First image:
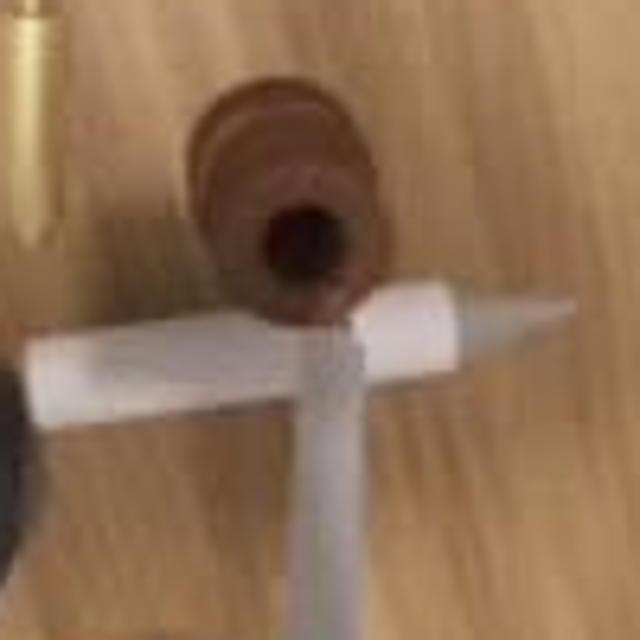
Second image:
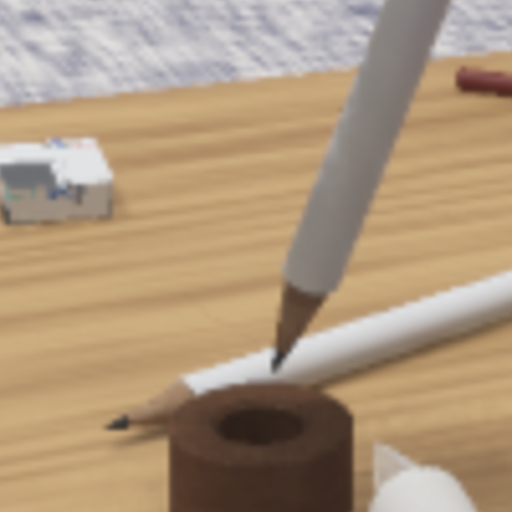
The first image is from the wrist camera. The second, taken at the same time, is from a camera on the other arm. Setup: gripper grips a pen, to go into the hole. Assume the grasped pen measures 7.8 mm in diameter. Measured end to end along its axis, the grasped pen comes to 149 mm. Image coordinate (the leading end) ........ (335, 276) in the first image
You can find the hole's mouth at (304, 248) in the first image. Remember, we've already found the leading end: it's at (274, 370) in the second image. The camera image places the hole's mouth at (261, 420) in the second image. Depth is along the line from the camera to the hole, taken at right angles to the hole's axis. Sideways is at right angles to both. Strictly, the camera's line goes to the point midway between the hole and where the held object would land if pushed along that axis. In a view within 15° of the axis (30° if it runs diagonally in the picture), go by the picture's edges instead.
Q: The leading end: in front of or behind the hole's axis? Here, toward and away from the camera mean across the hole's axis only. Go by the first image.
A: Behind
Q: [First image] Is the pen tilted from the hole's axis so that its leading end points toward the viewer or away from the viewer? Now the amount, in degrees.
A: 13° toward
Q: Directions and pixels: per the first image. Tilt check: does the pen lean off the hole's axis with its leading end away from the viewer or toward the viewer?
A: Toward
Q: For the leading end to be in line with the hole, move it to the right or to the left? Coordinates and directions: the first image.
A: Left
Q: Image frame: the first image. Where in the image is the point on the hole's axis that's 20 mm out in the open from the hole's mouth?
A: (325, 308)
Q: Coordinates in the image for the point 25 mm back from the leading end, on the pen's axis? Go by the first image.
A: (329, 409)
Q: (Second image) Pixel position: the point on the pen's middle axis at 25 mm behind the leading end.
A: (336, 211)
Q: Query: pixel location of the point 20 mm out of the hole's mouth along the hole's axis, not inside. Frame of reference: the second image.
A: (263, 278)
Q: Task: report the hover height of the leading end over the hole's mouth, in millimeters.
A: 5.4
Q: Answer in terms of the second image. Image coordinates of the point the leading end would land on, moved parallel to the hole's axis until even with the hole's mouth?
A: (273, 408)
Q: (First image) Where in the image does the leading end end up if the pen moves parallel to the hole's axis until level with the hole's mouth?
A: (329, 260)
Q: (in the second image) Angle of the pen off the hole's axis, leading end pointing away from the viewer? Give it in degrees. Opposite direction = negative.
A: 7
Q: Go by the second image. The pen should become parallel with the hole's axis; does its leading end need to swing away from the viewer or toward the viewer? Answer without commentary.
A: Toward
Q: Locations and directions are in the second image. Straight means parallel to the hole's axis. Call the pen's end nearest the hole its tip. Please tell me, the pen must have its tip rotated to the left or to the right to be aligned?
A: To the right.
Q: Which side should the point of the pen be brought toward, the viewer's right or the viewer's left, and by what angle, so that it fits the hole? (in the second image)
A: The viewer's right, 18°
